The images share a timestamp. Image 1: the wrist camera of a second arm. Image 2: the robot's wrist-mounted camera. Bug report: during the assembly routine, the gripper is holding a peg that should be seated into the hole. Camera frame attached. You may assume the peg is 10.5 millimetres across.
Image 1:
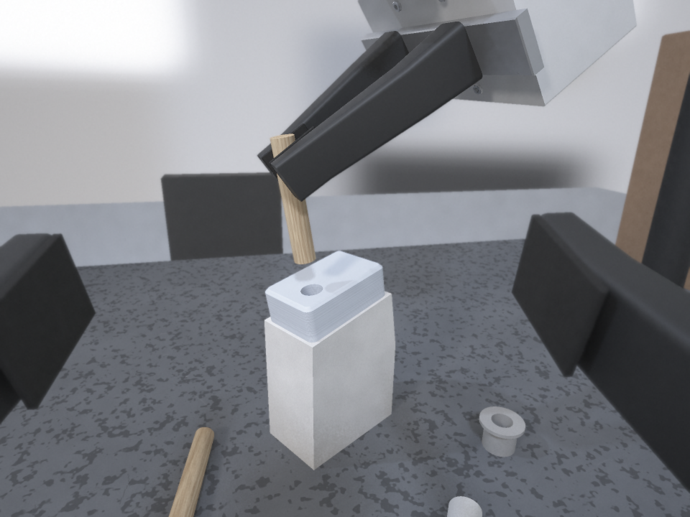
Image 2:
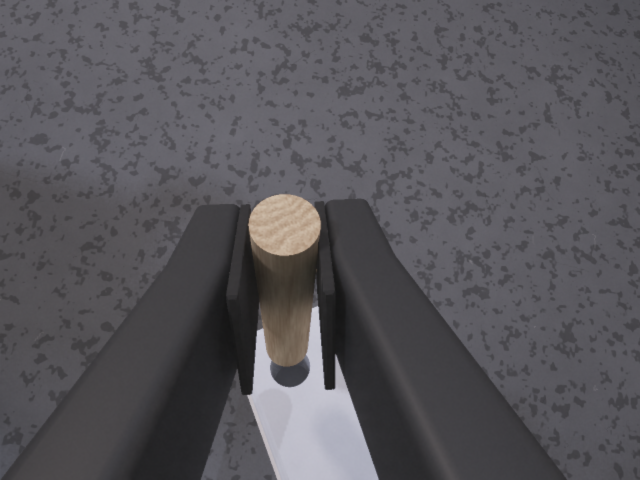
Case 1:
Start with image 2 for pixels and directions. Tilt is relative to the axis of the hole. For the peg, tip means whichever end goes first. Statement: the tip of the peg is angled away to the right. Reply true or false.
false

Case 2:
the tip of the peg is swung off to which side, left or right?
left

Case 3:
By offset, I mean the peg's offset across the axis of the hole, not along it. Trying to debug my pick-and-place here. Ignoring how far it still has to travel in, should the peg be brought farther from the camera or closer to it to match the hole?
Closer

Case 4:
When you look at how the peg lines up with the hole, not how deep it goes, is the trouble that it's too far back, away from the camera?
Yes

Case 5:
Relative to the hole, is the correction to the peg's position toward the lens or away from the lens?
Toward the lens
